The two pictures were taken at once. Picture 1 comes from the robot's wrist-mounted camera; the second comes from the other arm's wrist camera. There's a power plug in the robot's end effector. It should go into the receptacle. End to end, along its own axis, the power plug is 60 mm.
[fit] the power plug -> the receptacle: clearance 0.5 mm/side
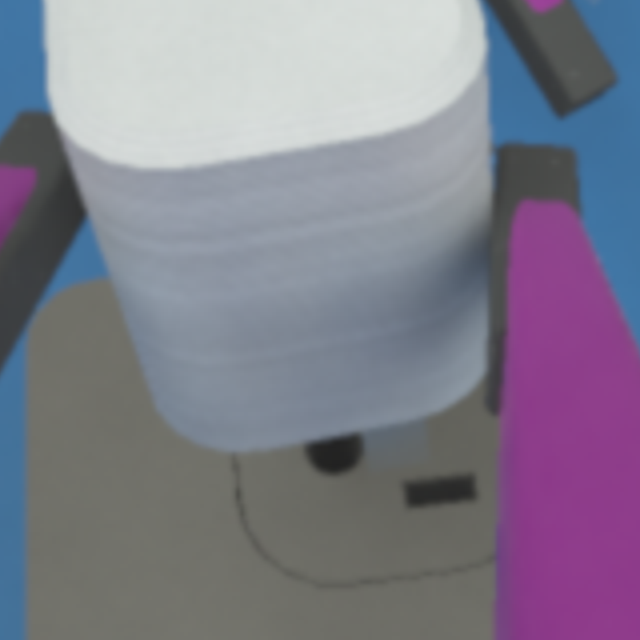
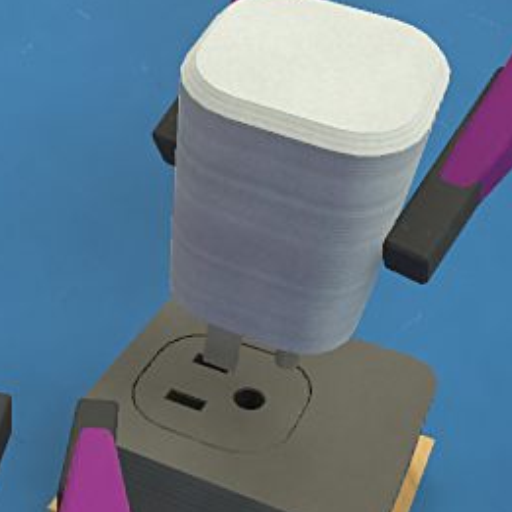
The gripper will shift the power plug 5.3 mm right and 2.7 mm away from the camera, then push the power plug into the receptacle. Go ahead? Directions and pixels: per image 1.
No. Tilt the power plug's top 8° right and 9° towards the camera, pivoting on its bottom. Twist it 3° clockwise, as seen from its top. Then make that move, and guide it straight in.
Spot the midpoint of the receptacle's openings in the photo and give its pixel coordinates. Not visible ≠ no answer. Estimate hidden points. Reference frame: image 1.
(387, 441)
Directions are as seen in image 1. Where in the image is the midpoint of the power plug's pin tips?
(339, 420)
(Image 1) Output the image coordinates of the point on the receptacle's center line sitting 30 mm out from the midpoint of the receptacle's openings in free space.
(404, 323)
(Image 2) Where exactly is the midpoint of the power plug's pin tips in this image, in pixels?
(257, 350)
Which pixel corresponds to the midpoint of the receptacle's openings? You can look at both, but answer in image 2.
(222, 389)
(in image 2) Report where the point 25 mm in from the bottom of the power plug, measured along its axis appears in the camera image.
(277, 256)
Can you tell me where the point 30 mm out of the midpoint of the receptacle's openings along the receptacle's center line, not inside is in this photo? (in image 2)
(234, 262)
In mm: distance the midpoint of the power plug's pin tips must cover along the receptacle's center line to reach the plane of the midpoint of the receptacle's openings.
11.2 mm
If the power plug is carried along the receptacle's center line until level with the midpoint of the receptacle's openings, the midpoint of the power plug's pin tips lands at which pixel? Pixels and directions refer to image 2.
(251, 393)
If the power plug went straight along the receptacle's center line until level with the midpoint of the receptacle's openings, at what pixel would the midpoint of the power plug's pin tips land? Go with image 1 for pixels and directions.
(336, 460)
